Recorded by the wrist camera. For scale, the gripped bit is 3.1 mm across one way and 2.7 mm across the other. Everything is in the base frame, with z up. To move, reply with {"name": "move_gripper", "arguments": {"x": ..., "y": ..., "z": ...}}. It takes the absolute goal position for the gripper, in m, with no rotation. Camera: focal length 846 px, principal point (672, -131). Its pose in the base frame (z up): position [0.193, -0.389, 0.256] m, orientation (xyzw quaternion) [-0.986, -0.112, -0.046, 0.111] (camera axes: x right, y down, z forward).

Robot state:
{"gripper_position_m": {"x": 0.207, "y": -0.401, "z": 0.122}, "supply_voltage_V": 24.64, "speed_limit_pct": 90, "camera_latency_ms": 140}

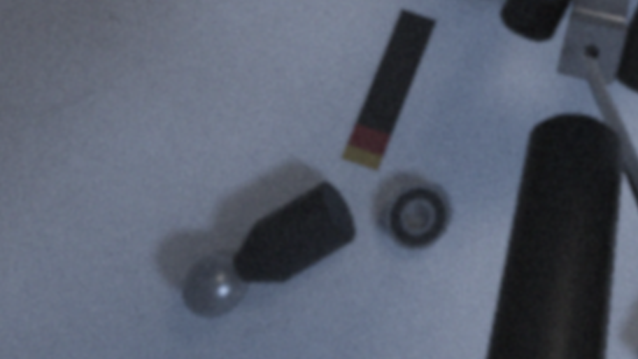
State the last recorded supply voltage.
24.64 V

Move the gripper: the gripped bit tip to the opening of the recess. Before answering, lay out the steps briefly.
Now at {"x": 0.207, "y": -0.401, "z": 0.122}
Move by {"x": 0.000, "y": 0.002, "z": -0.004}
x: 0.207 + 0.000 = 0.207
y: -0.401 + 0.002 = -0.399
z: 0.122 - 0.004 = 0.118
=> {"name": "move_gripper", "arguments": {"x": 0.207, "y": -0.399, "z": 0.118}}
